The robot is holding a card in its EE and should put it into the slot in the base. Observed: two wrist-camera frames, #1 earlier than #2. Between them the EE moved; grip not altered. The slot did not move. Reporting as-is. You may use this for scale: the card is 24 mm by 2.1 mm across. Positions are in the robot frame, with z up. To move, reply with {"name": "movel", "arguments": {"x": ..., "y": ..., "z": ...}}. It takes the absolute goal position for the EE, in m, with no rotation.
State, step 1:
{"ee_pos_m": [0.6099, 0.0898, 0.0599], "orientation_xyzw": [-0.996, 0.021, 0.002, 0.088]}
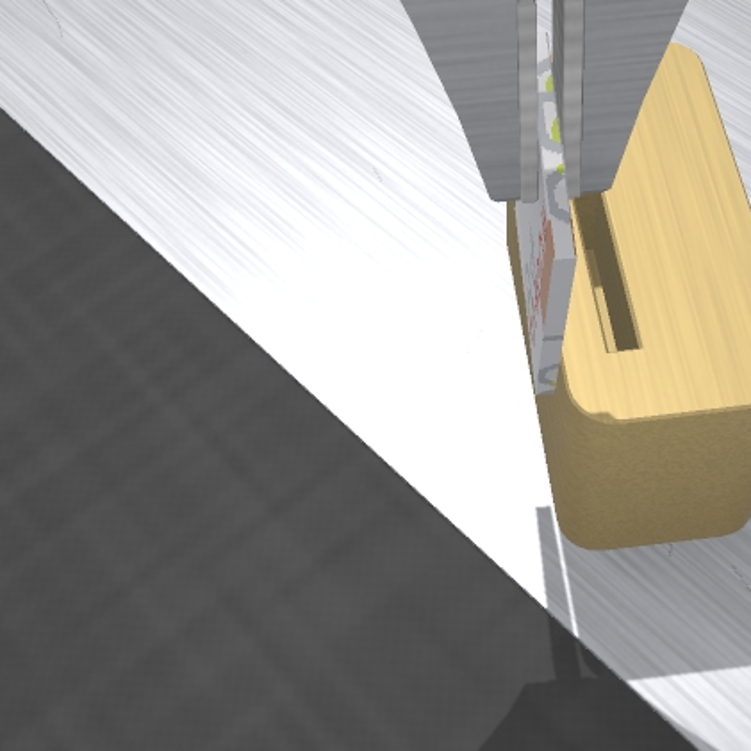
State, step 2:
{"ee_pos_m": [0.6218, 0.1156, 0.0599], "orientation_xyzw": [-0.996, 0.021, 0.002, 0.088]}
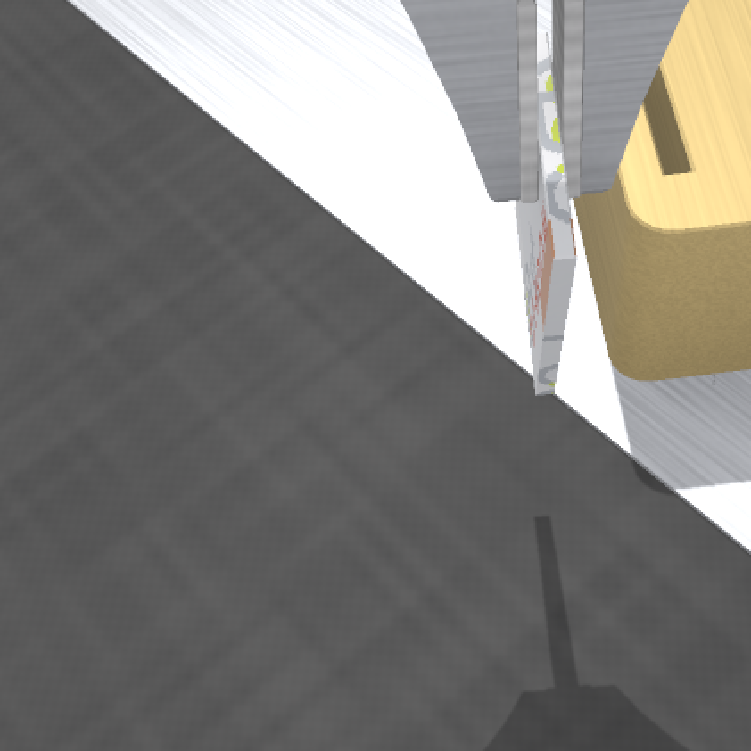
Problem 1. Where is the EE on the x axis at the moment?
0.6218 m
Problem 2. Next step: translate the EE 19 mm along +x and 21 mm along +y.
{"name": "movel", "arguments": {"x": 0.6408, "y": 0.1366, "z": 0.0599}}
